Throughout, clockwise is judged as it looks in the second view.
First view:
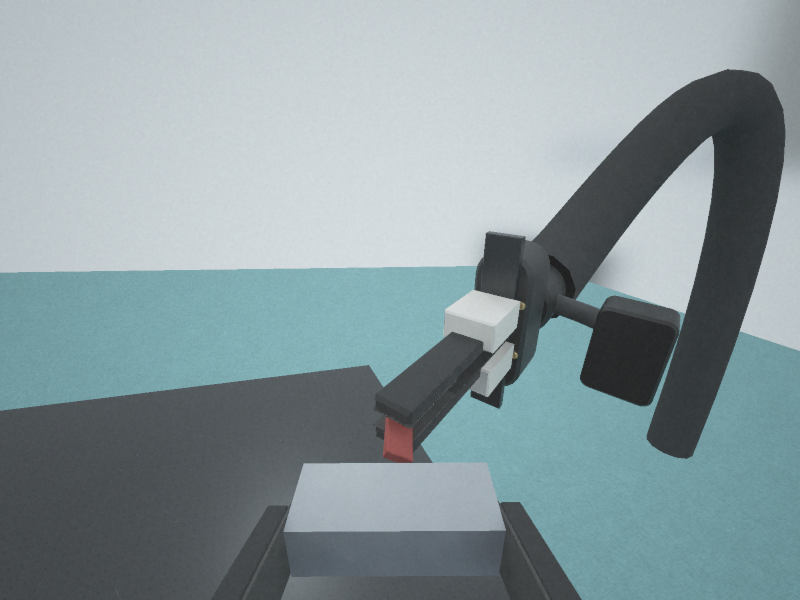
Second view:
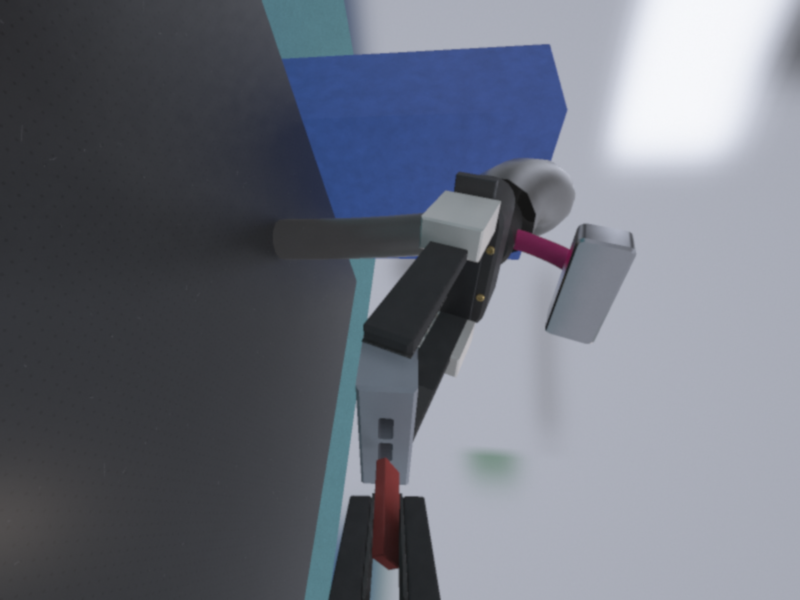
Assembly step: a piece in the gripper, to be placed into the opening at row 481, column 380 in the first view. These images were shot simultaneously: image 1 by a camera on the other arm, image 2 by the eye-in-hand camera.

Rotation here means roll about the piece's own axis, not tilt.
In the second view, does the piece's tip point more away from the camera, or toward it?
away

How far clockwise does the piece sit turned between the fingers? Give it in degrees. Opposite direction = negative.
-27

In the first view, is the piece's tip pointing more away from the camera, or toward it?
toward
